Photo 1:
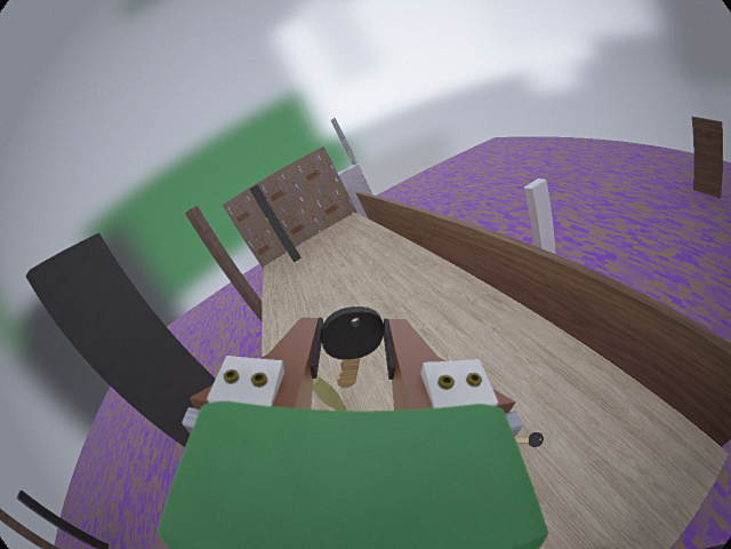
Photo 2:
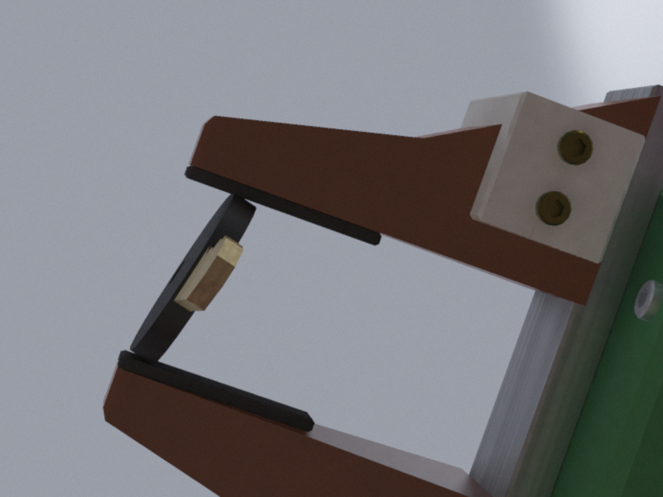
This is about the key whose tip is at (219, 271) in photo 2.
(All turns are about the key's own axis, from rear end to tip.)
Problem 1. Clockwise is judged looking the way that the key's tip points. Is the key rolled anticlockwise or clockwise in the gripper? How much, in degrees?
14° anticlockwise

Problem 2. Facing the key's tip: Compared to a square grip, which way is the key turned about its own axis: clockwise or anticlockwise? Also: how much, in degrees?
14° clockwise

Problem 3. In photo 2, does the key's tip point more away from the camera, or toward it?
Toward

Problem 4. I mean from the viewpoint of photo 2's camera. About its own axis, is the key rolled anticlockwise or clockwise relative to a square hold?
Clockwise
